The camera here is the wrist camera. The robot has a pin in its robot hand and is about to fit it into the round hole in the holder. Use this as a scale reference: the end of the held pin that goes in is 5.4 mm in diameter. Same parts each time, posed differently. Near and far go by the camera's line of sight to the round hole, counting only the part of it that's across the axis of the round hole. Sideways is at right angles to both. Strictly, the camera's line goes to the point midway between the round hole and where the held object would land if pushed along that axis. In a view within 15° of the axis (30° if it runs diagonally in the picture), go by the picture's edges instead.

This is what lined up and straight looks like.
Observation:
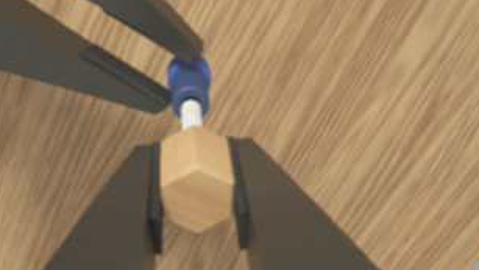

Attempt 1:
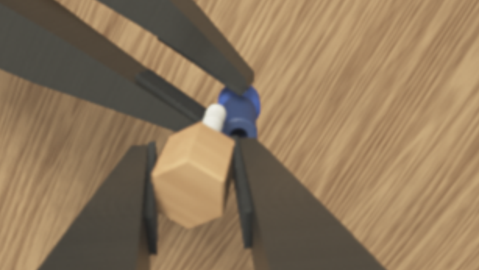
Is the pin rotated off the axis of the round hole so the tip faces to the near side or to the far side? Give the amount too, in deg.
2 degrees to the far side
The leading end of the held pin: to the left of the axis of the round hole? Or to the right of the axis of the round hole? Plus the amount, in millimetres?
6.8 mm left
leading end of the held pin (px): [216, 112]
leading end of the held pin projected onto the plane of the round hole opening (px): [216, 108]

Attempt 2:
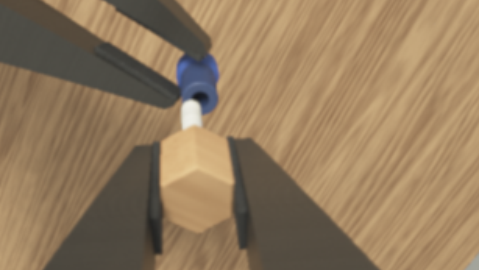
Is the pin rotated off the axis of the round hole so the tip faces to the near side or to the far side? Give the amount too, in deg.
0 degrees
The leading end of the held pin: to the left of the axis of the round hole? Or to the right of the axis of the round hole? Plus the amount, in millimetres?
2.9 mm left
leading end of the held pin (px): [191, 108]
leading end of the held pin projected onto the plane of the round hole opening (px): [190, 94]

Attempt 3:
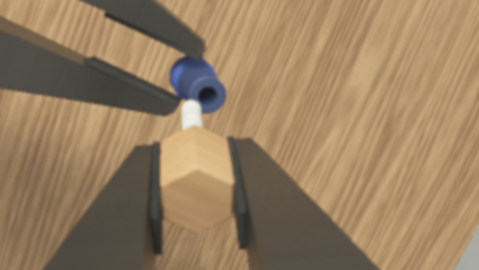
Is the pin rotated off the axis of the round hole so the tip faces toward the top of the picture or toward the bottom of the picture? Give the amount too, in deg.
9 degrees up
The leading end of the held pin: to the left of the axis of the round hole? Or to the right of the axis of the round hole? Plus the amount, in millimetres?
5.0 mm left
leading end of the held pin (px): [191, 108]
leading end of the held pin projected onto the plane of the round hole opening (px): [190, 108]

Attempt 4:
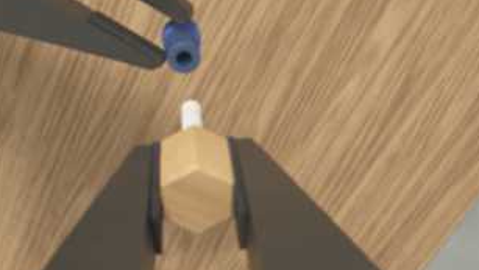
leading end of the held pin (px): [191, 108]
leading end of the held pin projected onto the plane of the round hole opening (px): [185, 66]

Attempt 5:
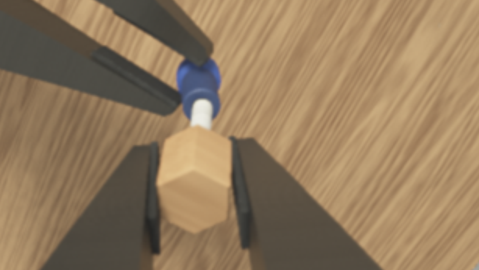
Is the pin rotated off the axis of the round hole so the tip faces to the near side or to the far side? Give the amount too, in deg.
0 degrees
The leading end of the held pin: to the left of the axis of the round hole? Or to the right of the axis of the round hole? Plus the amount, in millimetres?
0.3 mm right
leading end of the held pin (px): [202, 107]
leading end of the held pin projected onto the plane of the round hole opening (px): [202, 103]

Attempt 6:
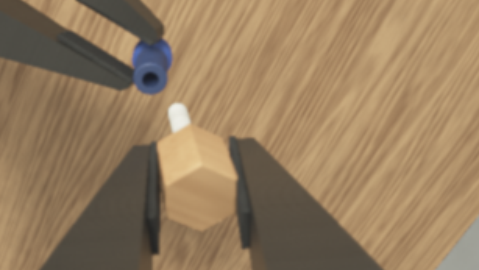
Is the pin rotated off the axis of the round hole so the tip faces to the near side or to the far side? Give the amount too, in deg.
1 degree to the far side
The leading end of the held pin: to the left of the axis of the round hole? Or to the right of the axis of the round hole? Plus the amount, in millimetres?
8.5 mm right
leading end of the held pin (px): [177, 111]
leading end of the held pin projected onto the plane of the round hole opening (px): [176, 76]

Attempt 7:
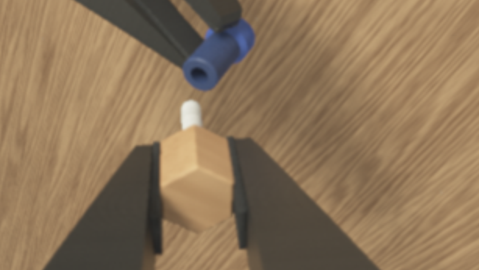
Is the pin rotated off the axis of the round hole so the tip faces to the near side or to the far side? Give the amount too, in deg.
27 degrees to the far side
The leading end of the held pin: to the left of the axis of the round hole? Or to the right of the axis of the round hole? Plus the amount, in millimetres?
4.2 mm right
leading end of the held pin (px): [191, 108]
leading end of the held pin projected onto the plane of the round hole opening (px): [202, 94]
